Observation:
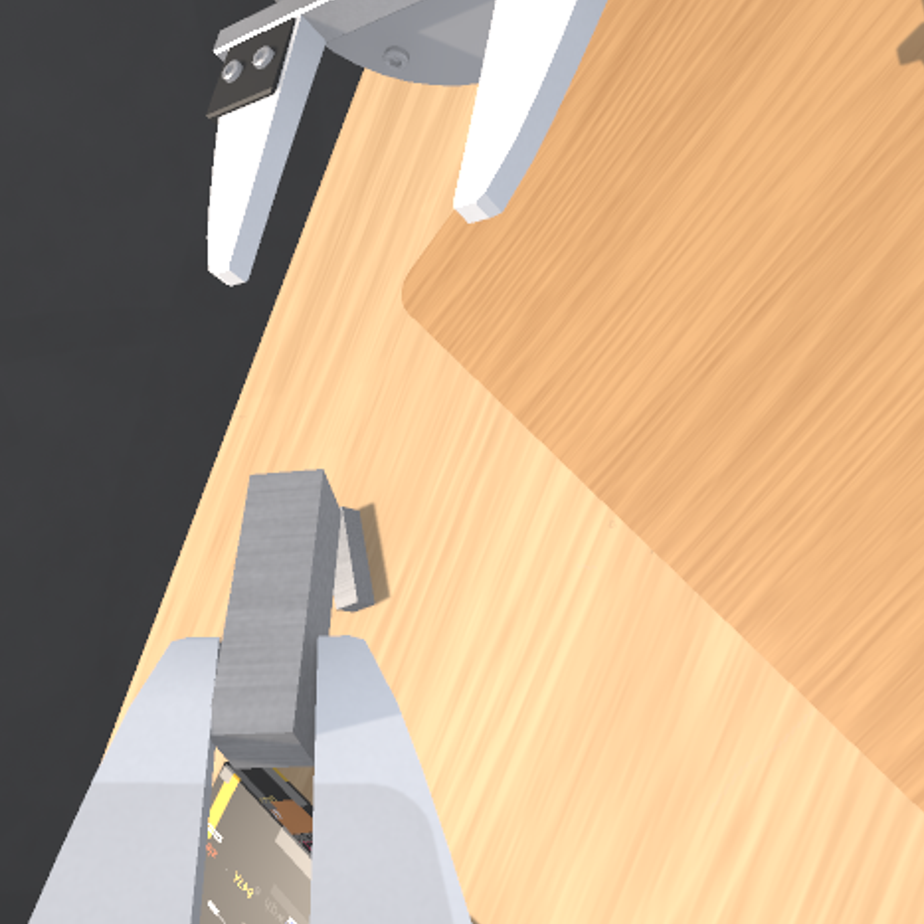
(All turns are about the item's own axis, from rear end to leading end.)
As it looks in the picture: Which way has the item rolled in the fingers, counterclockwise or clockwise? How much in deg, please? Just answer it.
Counterclockwise, 12.7°

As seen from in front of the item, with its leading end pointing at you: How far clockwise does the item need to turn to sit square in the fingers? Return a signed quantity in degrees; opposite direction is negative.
-12.7

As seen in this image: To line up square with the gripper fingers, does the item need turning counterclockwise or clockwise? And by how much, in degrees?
Clockwise, 12.7°

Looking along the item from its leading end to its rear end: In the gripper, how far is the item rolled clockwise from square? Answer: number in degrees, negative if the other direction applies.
12.7
